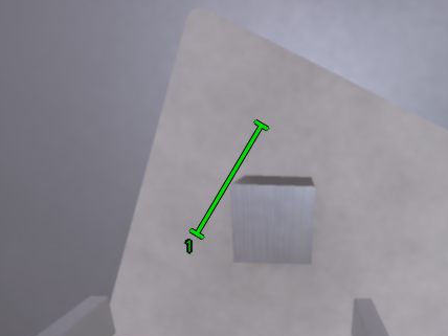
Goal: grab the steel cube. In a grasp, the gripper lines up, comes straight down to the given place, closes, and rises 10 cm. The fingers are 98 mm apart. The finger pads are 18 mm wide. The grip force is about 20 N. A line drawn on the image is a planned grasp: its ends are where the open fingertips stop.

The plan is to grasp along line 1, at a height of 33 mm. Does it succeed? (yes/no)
no
